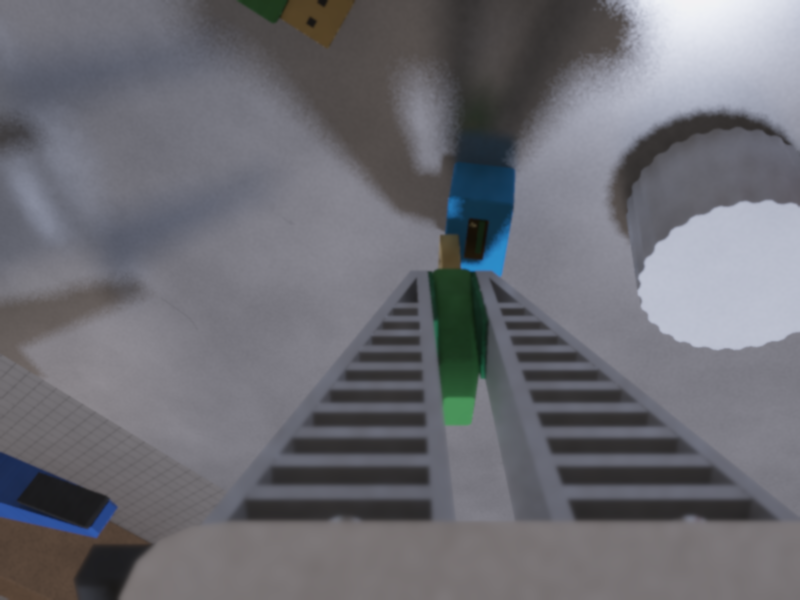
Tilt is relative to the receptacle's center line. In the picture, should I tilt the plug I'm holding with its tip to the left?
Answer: No
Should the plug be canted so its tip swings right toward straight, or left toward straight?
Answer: Right
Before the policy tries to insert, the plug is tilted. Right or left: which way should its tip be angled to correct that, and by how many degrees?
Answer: Right, 9 degrees
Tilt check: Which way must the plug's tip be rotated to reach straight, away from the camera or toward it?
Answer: The tip must be rotated 6° away from the camera.
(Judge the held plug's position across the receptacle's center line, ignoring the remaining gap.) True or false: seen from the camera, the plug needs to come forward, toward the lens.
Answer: True
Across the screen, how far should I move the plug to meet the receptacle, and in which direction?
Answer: 6.3 mm to the right
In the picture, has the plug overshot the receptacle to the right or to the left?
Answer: It has overshot to the left.
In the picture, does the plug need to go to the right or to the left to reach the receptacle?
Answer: It needs to go to the right.
